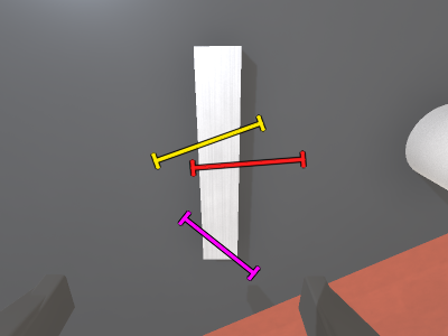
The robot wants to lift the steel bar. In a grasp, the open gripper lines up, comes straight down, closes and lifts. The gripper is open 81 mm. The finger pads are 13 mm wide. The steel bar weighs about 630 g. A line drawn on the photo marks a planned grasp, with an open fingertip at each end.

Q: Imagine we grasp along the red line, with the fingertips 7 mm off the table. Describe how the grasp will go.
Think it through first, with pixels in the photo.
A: Open fingertips: (192, 168) and (303, 159)
Way in: clear.
The fingers overlap it by 11 mm from their tips.
Width at the pads: 27 mm
Once gripped, the pads press on it head-on.
Weight: about 630 g
Center of mass: (219, 166), 0 mm horizontally from the middle of where it's gripped
The pads can hold that.
Answer: It's held firmly, and lifts cleanly.
